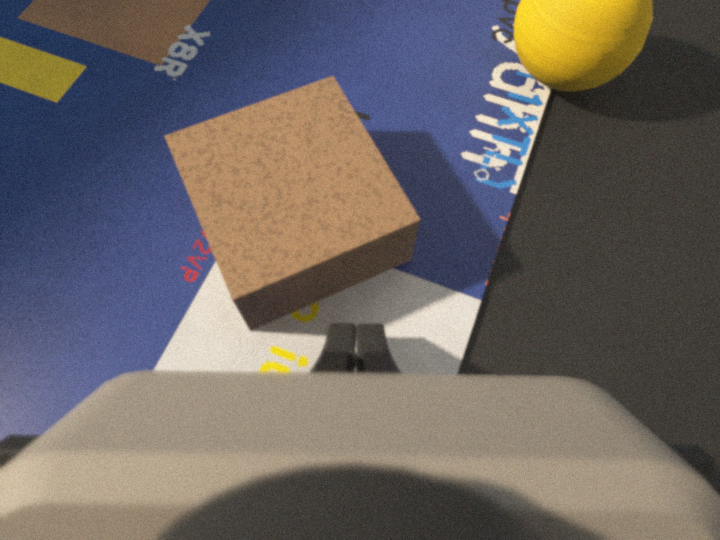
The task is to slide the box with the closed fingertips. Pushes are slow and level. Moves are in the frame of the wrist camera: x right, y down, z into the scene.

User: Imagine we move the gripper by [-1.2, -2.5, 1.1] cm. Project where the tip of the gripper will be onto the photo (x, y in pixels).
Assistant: [322, 262]

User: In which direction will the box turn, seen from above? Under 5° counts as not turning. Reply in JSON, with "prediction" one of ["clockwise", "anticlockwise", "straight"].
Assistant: {"prediction": "straight"}
